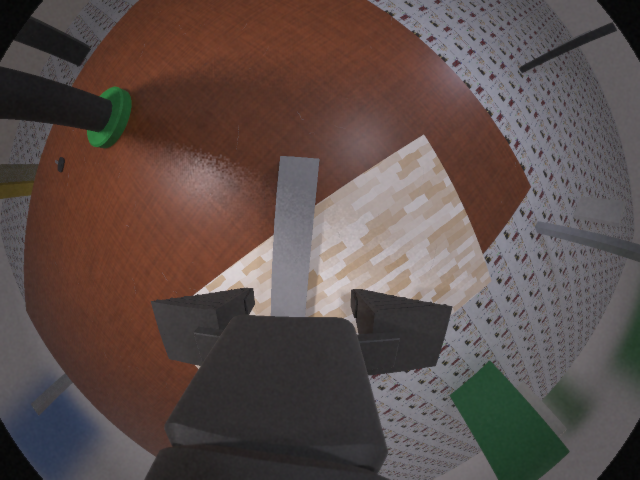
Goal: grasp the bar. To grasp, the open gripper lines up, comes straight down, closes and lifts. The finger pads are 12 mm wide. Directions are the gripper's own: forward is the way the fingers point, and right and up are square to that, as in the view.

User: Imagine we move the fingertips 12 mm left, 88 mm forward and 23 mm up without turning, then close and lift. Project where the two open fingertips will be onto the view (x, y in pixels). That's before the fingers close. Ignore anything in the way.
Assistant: (264, 237) and (327, 237)

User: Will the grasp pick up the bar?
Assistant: Yes.
